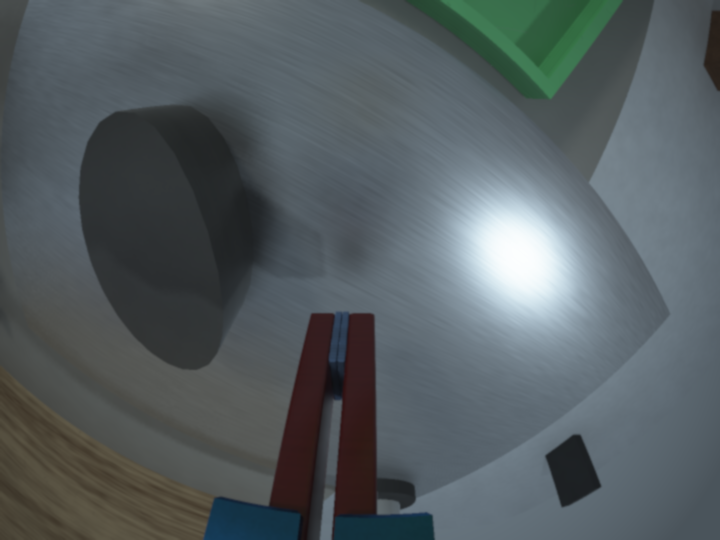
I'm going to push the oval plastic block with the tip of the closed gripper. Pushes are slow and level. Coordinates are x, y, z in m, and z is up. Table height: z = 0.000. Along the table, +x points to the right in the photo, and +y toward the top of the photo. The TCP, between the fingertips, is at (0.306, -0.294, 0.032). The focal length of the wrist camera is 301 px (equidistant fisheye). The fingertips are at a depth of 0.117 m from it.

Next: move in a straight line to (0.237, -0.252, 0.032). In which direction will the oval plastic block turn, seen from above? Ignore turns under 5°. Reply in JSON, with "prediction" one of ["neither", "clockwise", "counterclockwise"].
{"prediction": "counterclockwise"}

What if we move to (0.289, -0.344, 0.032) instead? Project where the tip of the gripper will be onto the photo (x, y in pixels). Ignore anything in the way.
(315, 402)

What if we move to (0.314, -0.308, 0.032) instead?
(364, 357)

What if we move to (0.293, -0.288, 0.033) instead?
(309, 323)
